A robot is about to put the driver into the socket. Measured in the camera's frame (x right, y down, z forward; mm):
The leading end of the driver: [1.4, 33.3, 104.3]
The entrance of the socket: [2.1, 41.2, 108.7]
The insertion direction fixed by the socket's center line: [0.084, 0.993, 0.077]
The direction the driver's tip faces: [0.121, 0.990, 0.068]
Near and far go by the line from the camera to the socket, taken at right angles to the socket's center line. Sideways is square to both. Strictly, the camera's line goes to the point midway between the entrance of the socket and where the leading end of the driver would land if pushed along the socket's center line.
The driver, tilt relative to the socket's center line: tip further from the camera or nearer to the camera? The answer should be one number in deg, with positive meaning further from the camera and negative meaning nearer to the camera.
-0.5

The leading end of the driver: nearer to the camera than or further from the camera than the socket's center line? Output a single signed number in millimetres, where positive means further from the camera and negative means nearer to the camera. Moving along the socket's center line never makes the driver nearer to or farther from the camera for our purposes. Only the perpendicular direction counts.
-3.8

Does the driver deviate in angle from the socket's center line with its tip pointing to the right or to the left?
right
